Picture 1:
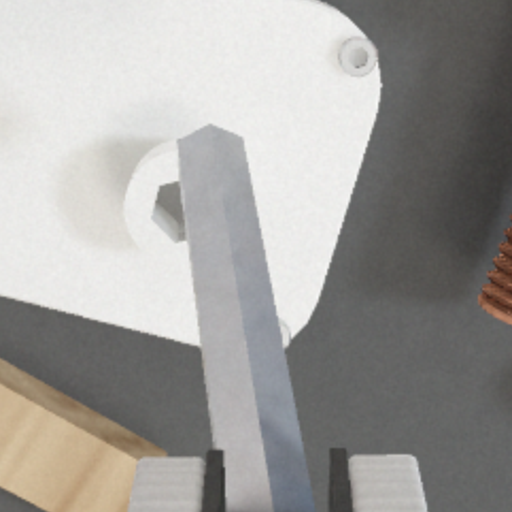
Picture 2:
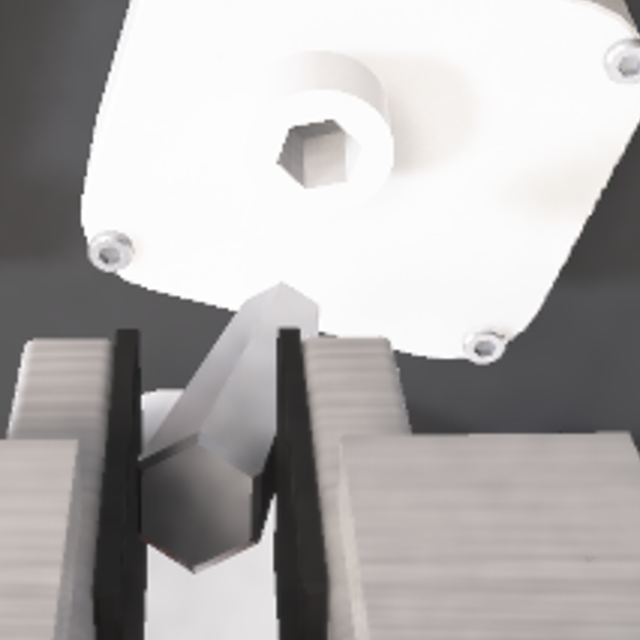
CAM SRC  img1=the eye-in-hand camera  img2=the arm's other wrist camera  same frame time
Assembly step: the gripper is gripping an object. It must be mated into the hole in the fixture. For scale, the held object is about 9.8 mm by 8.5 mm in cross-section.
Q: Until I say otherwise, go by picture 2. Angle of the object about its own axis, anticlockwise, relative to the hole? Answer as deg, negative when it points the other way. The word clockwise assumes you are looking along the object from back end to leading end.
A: 17

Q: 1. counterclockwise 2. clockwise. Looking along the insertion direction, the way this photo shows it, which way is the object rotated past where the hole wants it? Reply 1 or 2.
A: 1

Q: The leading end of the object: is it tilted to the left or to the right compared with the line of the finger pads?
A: Right

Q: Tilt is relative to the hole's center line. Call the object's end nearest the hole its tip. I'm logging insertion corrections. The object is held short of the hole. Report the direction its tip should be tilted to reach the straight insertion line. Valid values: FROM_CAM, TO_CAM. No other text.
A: TO_CAM

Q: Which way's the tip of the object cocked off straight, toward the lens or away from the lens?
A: Away

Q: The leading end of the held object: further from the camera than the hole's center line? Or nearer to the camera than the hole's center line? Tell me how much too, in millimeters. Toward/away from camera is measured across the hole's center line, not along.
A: Further, 12 mm

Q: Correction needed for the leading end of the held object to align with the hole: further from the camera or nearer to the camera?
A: Nearer

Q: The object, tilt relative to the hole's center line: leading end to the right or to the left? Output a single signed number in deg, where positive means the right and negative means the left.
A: 4

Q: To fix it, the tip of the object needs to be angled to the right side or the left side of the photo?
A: It needs to be angled to the left side.

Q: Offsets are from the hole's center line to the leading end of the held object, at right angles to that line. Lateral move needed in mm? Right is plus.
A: 5 mm

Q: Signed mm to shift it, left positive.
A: -5 mm

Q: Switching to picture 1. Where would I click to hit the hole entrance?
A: [184, 210]

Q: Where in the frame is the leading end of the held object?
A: [209, 151]

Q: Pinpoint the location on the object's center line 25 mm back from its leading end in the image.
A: [231, 288]

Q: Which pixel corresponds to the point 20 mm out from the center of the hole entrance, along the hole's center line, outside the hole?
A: [178, 246]

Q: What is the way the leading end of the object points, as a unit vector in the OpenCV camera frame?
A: [-0.15, -0.75, 0.65]

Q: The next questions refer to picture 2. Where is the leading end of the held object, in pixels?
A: [281, 322]

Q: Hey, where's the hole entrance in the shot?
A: [319, 154]

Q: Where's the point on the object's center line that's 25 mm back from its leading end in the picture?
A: [260, 368]

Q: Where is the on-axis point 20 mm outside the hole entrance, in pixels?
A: [325, 252]

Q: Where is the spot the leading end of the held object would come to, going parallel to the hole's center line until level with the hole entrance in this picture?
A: [279, 236]

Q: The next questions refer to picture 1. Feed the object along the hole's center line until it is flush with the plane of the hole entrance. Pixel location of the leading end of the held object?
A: [211, 129]
